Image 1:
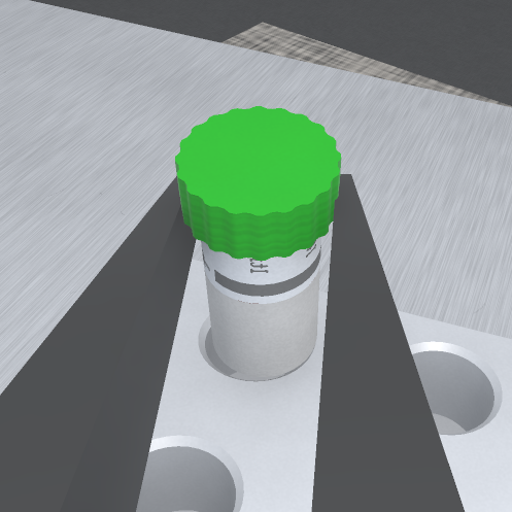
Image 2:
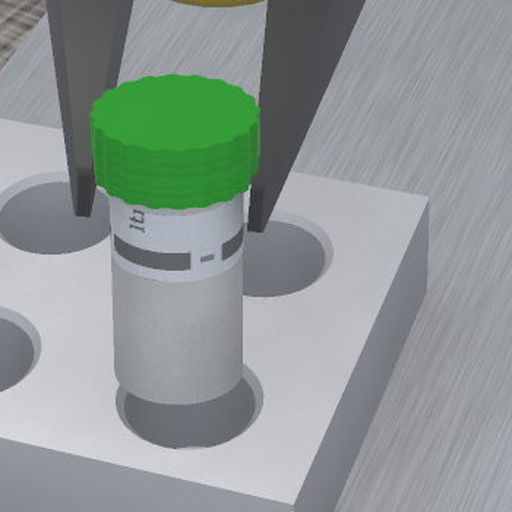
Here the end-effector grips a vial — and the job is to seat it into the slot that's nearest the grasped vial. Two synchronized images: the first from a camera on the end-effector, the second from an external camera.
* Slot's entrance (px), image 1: [257, 336]
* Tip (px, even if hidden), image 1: [265, 334]
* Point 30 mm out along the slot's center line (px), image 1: [258, 252]
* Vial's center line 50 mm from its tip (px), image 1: [260, 202]
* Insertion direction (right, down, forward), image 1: [-0.09, 0.80, 0.59]
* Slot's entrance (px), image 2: [189, 398]
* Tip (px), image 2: [178, 372]
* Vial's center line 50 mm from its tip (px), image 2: [175, 168]
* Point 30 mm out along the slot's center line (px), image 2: [184, 291]
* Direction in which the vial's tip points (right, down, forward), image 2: [0.03, 0.88, 0.47]
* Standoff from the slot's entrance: 4.3 mm
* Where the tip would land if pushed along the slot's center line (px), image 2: [179, 387]
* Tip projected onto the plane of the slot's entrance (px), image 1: [265, 346]

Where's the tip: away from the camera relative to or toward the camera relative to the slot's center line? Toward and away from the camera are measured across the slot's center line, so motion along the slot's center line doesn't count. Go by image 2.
Away

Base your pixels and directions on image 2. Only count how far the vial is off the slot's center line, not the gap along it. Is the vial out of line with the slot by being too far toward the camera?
No

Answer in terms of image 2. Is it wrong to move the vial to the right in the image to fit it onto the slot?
No

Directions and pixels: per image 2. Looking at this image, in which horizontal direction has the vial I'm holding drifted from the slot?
To the left.

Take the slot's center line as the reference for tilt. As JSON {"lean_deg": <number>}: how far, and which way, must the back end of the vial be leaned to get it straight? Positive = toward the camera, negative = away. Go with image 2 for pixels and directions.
{"lean_deg": 9}

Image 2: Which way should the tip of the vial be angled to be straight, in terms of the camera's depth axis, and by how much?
Away from the camera, 9°

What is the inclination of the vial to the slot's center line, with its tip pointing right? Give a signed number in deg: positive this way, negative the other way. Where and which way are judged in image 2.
-2

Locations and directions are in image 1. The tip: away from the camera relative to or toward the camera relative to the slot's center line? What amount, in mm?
Toward, 3.5 mm
